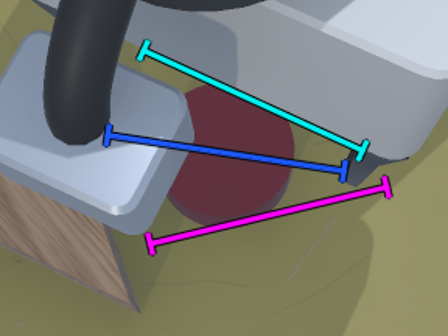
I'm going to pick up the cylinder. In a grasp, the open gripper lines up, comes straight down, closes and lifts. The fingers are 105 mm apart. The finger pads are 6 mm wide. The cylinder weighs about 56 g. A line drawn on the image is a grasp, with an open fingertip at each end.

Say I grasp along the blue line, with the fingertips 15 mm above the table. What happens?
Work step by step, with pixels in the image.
Open fingertips: [107, 135] and [344, 171]
Way in: clear.
The fingers overlap it by 6 mm from their tips.
Width at the pads: 60 mm
Once gripped, the pads press on it head-on.
Weight: about 56 g
Center of mass: [224, 156], 1 mm horizontally from the middle of where it's gripped
The pads can hold that.
Answer: It's held firmly, and lifts cleanly.
